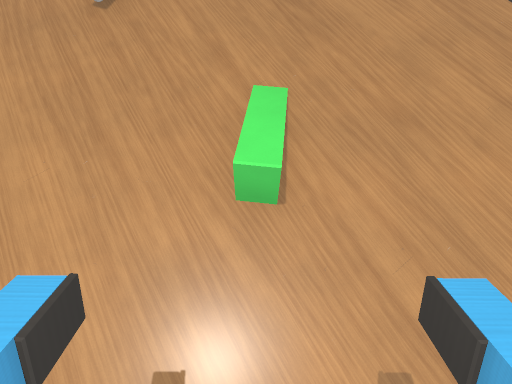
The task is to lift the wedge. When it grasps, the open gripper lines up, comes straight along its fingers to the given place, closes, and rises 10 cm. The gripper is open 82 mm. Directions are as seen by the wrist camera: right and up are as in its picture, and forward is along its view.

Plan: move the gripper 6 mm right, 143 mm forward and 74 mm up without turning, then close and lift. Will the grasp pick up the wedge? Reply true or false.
true

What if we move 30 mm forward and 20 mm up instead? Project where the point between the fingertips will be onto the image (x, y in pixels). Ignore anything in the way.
[253, 207]

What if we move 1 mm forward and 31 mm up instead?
[252, 169]
